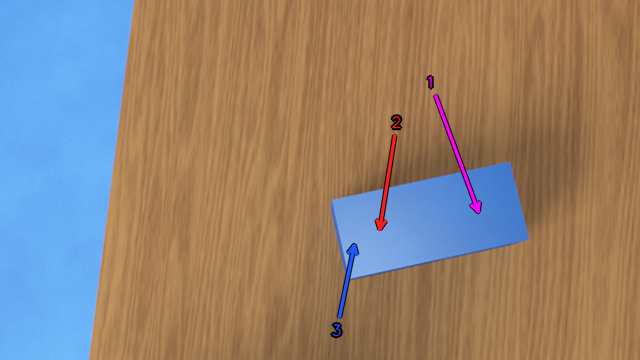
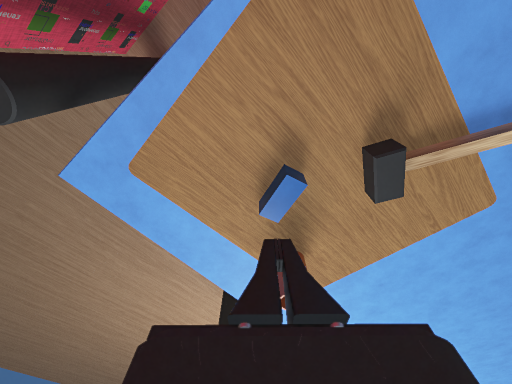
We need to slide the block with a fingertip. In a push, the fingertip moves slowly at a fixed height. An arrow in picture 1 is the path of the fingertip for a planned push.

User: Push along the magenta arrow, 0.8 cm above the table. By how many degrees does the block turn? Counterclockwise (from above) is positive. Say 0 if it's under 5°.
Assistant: -37
